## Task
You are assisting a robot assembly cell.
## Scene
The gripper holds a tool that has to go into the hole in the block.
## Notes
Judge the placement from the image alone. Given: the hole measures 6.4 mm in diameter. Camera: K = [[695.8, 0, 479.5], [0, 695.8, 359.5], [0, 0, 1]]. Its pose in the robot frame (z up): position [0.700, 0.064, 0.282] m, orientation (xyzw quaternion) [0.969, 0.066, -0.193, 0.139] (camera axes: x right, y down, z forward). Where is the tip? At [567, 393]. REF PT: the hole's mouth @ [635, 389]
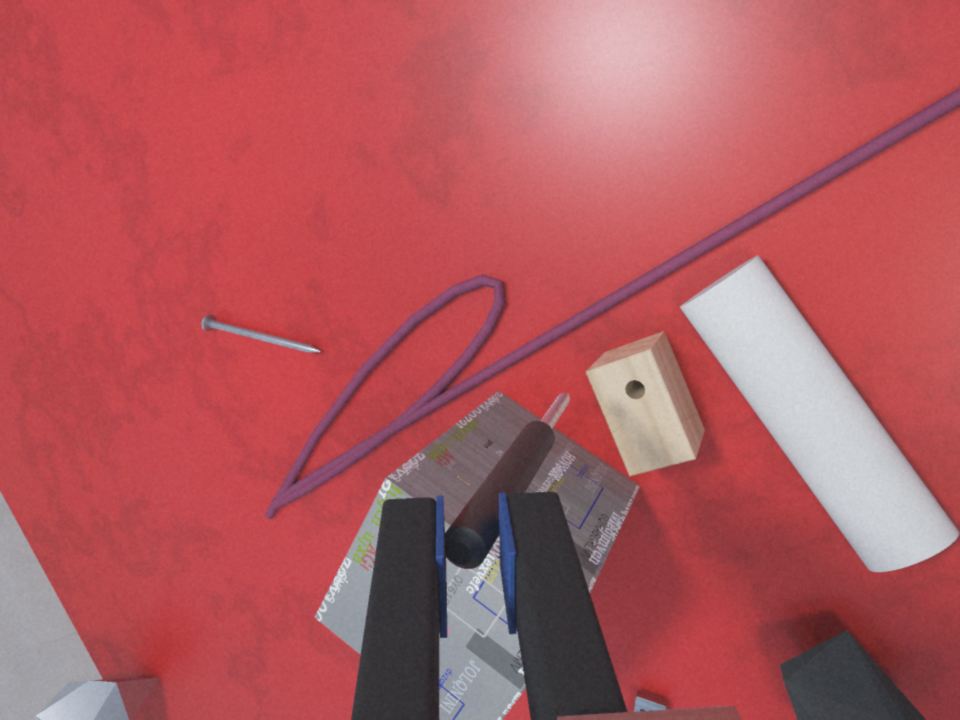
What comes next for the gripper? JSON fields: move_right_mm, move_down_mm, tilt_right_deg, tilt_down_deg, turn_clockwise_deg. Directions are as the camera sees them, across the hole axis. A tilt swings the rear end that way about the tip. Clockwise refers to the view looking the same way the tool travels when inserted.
{"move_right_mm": 14.3, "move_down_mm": 5.5, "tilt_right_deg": -4, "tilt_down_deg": -1, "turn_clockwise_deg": 0}
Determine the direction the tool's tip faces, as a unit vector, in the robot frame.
[-0.08, 0.00, -1.00]
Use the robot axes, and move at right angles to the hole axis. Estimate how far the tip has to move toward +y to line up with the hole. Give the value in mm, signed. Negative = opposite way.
-4
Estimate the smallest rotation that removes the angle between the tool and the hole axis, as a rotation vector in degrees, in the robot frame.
[0, -4, 0]
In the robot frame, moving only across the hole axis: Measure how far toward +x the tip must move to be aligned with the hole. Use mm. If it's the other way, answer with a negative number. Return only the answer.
15
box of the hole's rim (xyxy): [625, 380, 645, 399]
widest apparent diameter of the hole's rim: 20 px
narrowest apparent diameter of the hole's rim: 19 px
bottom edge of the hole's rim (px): [634, 399]
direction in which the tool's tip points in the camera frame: [0.32, -0.26, 0.91]
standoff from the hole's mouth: 29 mm
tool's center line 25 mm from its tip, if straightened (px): [540, 421]
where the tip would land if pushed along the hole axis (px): [592, 368]
